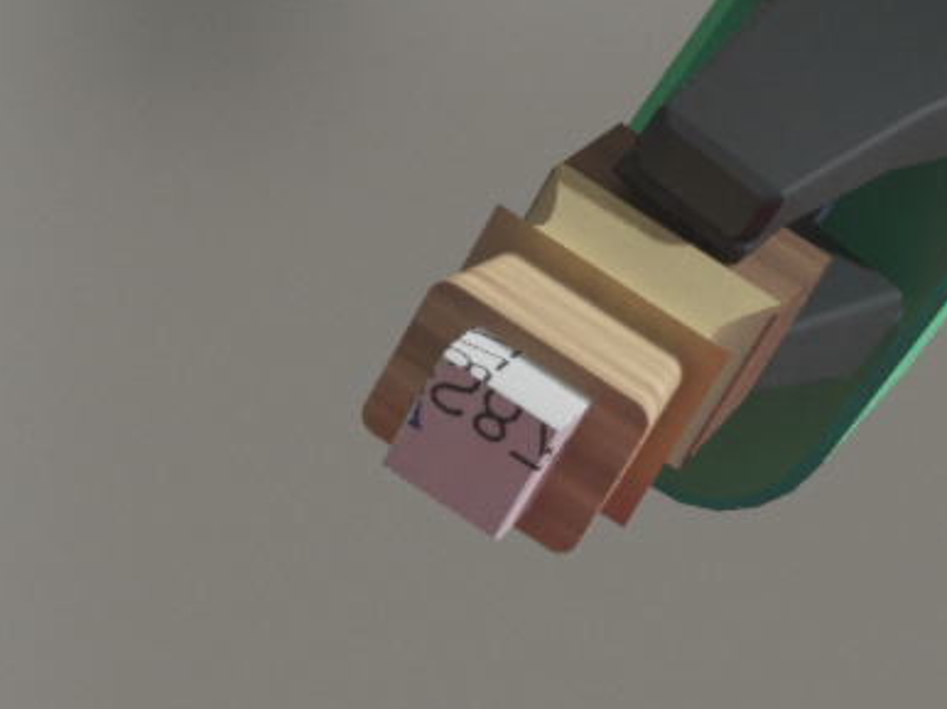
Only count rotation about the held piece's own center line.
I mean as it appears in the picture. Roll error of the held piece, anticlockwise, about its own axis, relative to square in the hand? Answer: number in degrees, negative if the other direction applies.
5

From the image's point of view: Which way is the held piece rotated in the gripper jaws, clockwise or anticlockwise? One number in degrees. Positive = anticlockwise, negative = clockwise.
5
